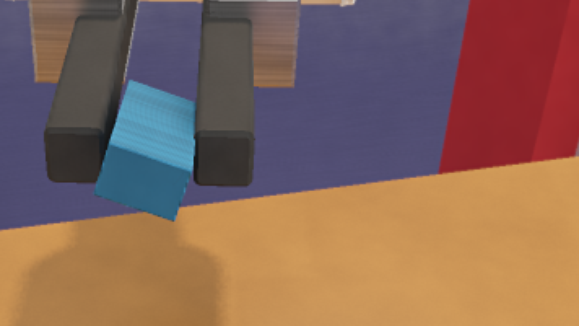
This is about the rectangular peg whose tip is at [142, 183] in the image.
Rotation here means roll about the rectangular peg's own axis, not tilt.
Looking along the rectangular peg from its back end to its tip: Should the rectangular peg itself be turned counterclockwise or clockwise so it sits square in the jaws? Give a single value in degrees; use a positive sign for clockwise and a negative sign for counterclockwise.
18
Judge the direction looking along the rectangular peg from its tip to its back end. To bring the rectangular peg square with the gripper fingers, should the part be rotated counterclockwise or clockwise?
counterclockwise
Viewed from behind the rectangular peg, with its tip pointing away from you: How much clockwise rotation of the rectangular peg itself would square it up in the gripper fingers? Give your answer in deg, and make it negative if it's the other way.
18
